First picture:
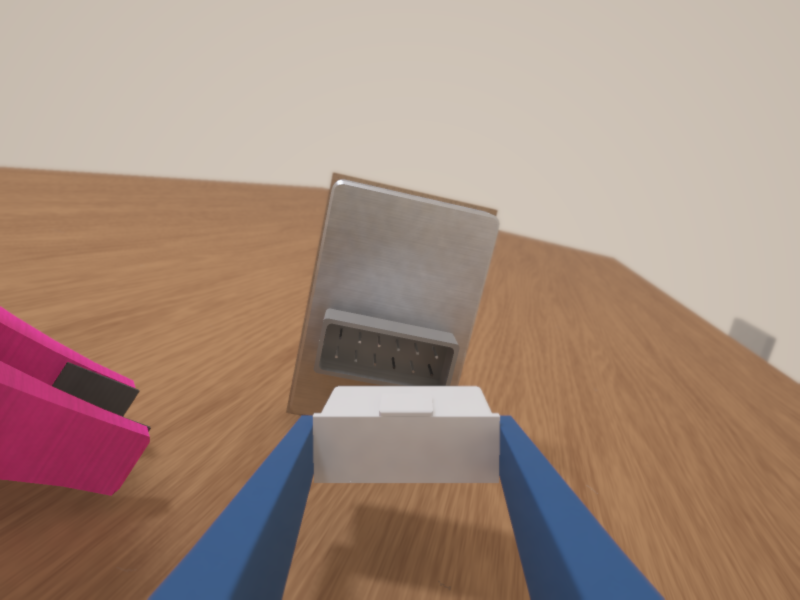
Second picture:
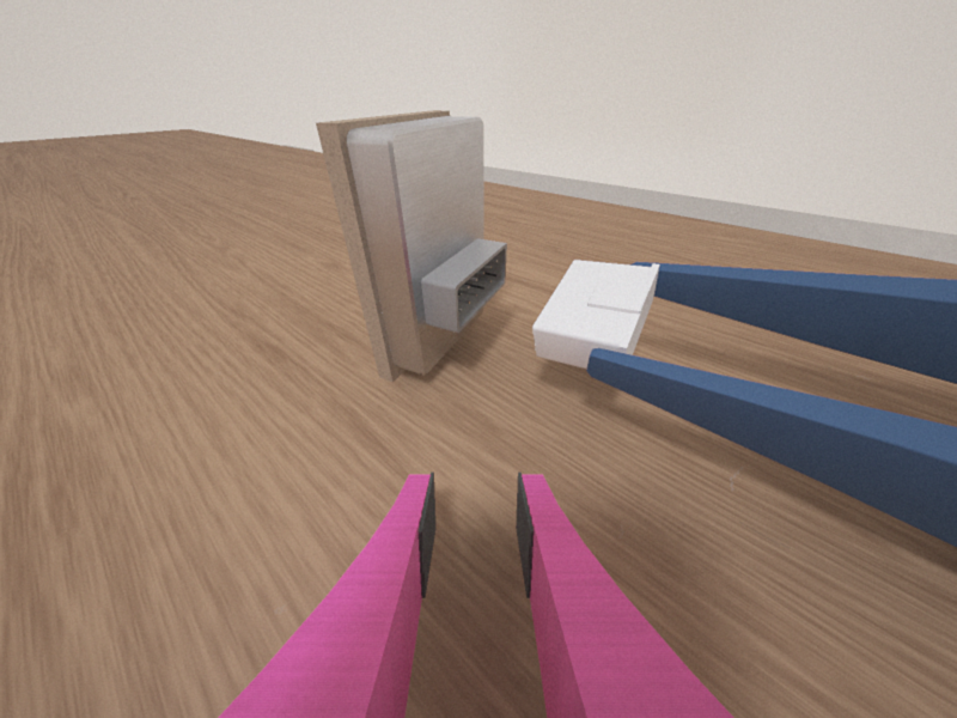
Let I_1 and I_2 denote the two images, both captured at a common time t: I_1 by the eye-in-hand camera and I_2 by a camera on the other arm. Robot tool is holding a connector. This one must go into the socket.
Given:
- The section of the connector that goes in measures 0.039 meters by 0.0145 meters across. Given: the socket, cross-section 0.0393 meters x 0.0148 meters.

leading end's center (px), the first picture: (407, 413)
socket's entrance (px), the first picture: (386, 358)
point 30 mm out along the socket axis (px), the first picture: (390, 395)
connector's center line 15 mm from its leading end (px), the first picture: (406, 430)
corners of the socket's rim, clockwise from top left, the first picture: (327, 322), (455, 348), (443, 393), (318, 369)
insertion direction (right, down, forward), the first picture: [-0.06, -0.24, 0.97]
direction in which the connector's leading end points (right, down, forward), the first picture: [0.01, -0.11, 0.99]
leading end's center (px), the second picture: (556, 306)
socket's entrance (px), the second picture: (484, 284)
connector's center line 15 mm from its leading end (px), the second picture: (598, 313)
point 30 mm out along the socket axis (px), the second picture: (566, 302)
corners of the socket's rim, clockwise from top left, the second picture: (457, 289), (505, 246), (504, 281), (459, 329)
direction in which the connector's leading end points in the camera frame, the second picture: [-0.84, -0.24, 0.49]
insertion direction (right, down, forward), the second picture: [-0.90, -0.27, 0.35]
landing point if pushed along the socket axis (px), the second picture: (490, 292)
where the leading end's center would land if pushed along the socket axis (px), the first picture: (401, 379)

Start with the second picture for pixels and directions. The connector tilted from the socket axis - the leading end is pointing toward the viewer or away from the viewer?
away

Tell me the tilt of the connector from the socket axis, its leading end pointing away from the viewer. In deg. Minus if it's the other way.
+8.1

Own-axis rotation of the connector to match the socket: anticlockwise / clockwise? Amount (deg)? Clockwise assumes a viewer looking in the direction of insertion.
clockwise, 12.8 deg

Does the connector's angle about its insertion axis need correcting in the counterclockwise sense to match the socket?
No.

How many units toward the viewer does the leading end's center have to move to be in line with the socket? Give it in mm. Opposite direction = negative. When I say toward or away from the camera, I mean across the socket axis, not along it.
+8

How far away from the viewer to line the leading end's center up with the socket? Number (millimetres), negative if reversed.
-8
